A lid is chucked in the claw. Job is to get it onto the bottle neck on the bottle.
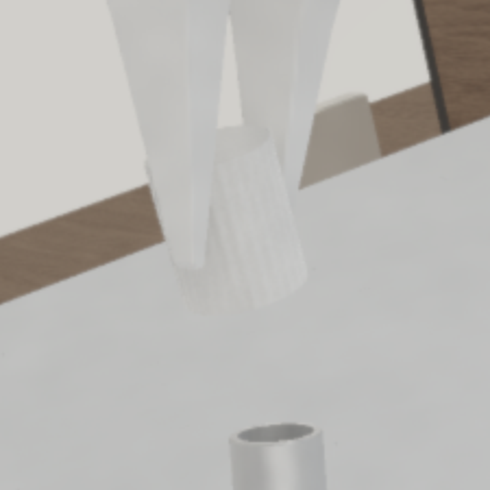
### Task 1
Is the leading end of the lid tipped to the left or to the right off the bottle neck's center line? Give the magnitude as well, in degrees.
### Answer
Right, 10.1°
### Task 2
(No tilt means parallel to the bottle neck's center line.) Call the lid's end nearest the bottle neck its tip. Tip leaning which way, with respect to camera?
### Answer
Away from the camera.
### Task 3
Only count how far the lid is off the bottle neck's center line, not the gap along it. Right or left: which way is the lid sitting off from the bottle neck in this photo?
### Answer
left
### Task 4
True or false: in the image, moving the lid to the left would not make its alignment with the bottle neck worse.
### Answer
False
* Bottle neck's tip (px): (275, 432)
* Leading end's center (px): (245, 288)
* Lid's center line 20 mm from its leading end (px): (219, 193)
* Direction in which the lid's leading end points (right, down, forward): [0.19, 0.91, 0.36]
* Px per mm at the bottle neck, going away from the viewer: 1.2
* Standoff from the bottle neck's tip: 28.9 mm
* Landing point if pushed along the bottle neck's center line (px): (257, 434)
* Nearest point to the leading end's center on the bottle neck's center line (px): (265, 287)
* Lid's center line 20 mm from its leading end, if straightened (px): (238, 186)
